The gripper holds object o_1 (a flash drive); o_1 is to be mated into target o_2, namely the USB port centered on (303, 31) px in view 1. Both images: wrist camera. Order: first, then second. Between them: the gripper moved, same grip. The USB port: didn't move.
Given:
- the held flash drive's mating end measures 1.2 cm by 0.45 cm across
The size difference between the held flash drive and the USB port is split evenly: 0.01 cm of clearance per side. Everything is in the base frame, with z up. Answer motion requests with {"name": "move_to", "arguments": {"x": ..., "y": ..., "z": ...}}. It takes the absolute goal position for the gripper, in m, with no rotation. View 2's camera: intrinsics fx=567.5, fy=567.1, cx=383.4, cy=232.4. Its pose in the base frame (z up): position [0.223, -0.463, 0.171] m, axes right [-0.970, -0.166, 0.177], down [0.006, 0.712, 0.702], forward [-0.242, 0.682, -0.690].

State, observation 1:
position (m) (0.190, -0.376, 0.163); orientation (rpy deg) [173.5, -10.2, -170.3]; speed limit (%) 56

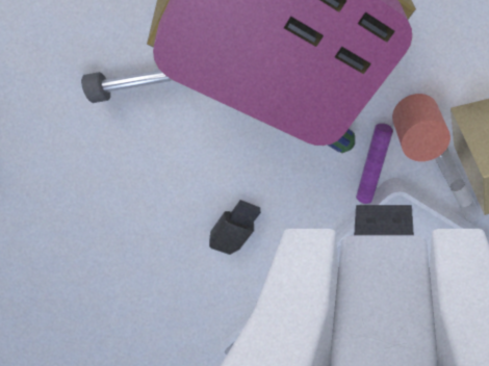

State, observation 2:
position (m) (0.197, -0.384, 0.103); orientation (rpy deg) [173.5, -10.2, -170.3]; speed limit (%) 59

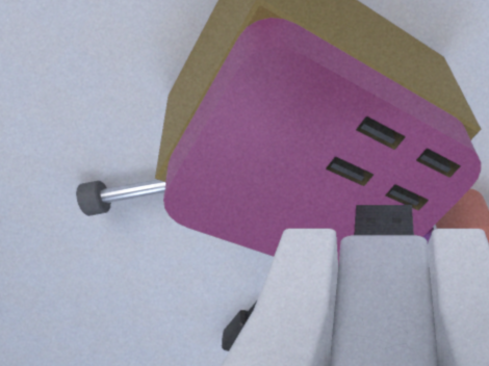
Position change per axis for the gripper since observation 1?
(0.007, -0.008, -0.060)
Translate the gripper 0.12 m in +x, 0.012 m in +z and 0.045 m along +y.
{"name": "move_to", "arguments": {"x": 0.317, "y": -0.339, "z": 0.115}}
